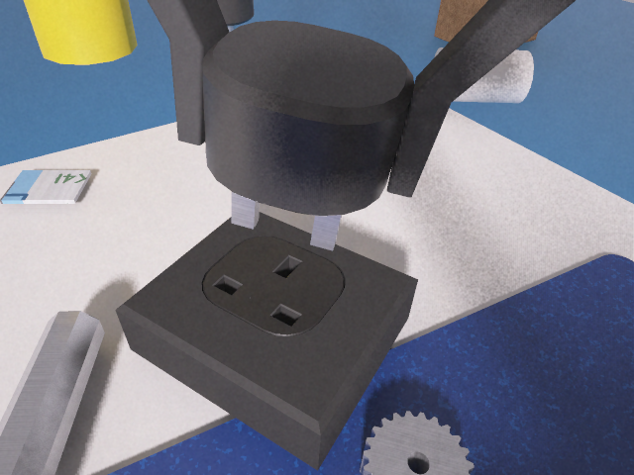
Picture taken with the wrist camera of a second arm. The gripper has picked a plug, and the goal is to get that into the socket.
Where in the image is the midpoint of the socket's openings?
(274, 280)
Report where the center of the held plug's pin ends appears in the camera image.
(293, 211)
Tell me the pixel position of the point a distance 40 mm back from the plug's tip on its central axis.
(310, 79)
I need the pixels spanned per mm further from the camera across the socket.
2.3
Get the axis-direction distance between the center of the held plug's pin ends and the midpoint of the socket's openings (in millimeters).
25.7 mm
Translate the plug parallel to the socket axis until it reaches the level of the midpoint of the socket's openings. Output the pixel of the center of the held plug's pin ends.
(293, 274)
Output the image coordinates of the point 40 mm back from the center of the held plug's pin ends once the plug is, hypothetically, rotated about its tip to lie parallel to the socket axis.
(293, 73)
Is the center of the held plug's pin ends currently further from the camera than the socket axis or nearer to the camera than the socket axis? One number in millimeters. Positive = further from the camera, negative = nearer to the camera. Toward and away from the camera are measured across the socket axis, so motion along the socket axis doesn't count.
2.3
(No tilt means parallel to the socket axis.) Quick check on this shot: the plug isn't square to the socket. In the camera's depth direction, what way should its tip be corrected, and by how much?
Toward the camera, 4°
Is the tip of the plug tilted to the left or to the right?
The tip is tilted to the left.
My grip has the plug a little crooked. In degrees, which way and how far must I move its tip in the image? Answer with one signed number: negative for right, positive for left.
-5°
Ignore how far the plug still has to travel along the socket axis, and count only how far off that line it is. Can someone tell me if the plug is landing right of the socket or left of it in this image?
It's landing right of it.
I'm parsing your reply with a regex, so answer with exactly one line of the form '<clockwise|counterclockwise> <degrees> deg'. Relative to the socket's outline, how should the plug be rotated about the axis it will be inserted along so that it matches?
clockwise 18 deg
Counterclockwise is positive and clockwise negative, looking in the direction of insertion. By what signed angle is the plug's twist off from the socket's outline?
+18°
